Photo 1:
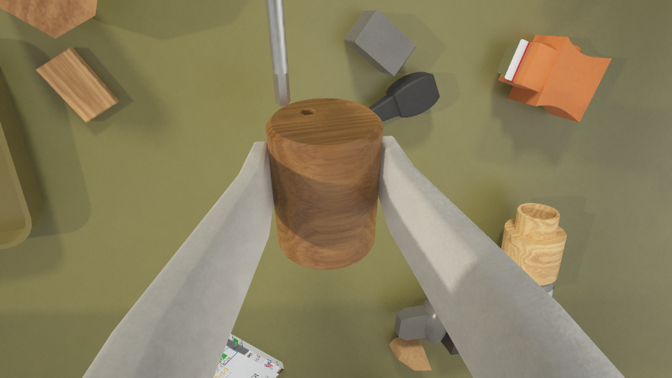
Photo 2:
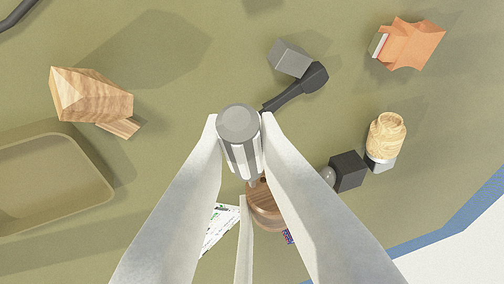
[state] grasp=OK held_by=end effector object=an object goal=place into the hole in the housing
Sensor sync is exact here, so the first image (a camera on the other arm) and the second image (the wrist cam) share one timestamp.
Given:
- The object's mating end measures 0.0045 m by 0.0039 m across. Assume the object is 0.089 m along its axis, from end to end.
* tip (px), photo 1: (283, 102)
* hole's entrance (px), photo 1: (307, 111)
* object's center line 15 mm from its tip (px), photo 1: (278, 53)
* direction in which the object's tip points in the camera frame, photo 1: [-0.01, 0.75, 0.66]
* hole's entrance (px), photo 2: (263, 179)
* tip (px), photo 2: (252, 184)
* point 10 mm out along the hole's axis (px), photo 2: (262, 173)
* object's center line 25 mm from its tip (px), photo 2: (249, 172)
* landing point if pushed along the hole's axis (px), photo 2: (253, 187)
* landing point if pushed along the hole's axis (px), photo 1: (284, 118)
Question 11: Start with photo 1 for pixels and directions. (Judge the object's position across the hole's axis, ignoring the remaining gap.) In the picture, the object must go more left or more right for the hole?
More right
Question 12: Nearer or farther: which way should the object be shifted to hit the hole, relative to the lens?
Farther
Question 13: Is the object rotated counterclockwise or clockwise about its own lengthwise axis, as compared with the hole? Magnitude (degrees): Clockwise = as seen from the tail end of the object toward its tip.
Can't tell exactly from this view: probably between 21° clockwise and 10° counterclockwise. I'd look again from closer, or from another side.
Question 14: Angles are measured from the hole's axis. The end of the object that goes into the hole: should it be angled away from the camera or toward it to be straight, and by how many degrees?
Toward the camera, 6°
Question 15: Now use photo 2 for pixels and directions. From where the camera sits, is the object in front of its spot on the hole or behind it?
in front
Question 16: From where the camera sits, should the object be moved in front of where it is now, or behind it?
behind
